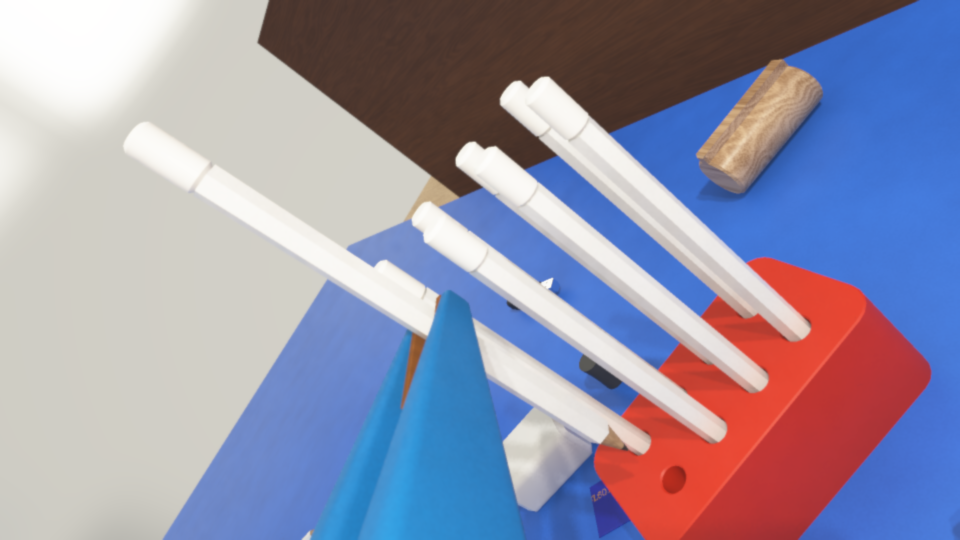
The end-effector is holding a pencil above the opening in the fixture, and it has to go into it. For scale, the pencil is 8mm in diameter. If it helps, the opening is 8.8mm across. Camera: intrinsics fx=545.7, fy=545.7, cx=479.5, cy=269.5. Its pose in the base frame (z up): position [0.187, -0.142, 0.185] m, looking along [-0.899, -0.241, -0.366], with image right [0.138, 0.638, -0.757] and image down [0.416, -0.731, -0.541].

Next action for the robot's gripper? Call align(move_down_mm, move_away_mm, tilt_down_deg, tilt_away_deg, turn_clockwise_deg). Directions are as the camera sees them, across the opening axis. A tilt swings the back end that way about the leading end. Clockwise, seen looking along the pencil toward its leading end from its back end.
align(0.0, 0.0, 0, 0, 0)

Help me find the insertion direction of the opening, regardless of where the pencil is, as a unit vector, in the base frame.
[0.00, 0.00, -1.00]

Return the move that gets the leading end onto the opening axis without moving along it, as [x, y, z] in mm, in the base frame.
[0.0, 0.0, 0.0]

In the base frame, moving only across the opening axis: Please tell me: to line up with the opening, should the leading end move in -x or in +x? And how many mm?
0.0 mm
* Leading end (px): (627, 449)
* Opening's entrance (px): (672, 478)
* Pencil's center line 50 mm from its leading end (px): (503, 370)
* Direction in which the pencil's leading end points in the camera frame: [0.76, 0.54, 0.37]
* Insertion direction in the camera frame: [0.76, 0.54, 0.37]
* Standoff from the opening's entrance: 21.6 mm
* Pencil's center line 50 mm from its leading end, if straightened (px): (503, 370)
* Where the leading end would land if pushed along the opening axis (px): (672, 478)
